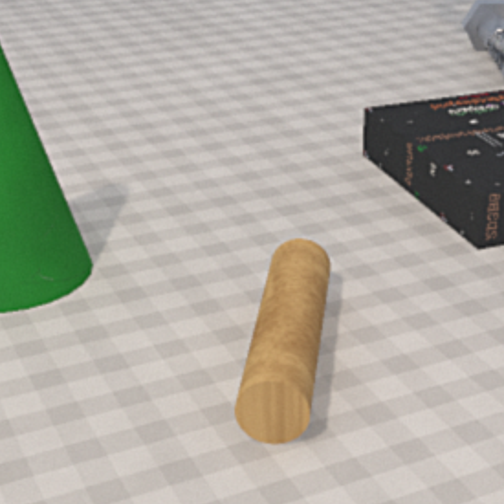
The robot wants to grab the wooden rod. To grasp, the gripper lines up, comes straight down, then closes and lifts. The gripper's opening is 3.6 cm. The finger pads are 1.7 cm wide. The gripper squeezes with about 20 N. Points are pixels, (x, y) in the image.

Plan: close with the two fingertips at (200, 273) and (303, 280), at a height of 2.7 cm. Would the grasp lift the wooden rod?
No.
